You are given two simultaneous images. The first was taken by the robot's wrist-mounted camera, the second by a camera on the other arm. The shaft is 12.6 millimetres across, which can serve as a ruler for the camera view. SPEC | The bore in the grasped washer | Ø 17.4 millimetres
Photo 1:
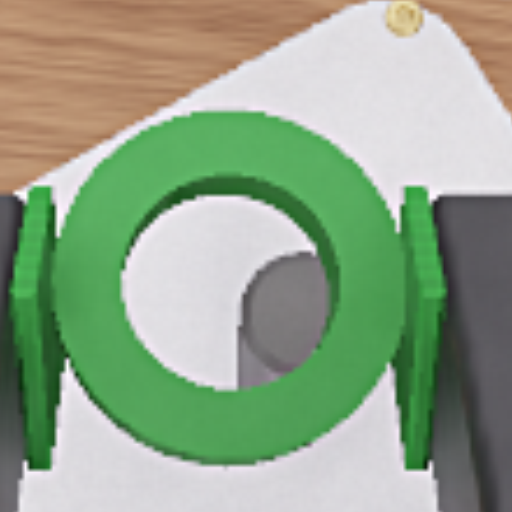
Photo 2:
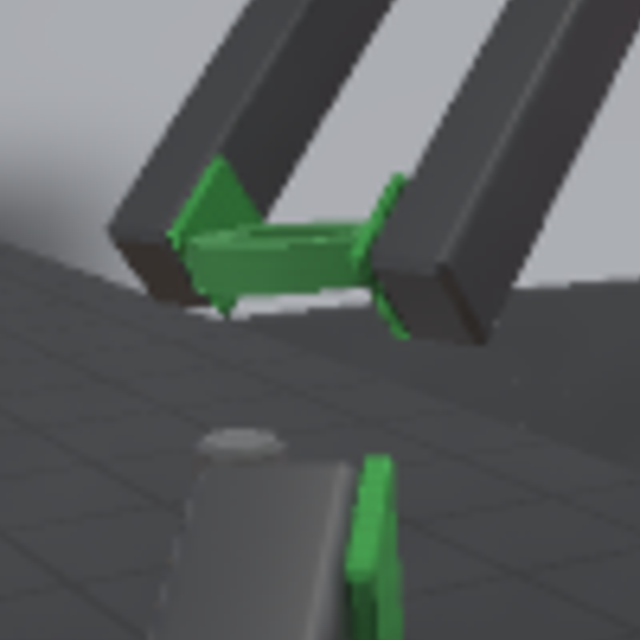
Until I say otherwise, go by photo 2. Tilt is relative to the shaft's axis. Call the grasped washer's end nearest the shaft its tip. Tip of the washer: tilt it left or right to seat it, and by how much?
Left by 4°
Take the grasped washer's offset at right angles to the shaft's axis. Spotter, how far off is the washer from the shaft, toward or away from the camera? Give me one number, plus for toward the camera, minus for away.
+2.3 mm
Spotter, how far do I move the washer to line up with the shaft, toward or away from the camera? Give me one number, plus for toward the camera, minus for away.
-2.3 mm
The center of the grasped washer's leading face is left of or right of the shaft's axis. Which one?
right
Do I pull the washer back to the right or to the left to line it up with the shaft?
left
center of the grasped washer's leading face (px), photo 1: [225, 296]
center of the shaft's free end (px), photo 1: [304, 313]
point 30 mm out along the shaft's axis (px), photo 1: [321, 246]
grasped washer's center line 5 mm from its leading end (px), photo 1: [230, 284]
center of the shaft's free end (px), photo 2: [239, 438]
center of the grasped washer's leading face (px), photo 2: [295, 281]
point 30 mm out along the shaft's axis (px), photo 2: [239, 228]
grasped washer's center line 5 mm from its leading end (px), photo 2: [292, 245]
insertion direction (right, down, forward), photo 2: [-0.04, 0.95, 0.32]
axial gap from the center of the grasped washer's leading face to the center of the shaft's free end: 22.9 mm
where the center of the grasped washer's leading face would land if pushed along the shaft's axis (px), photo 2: [294, 442]
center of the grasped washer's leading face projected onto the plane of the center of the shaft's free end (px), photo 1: [225, 340]
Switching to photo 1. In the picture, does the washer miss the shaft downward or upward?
It misses downward in the picture.
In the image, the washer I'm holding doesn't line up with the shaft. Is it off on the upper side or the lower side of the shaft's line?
lower
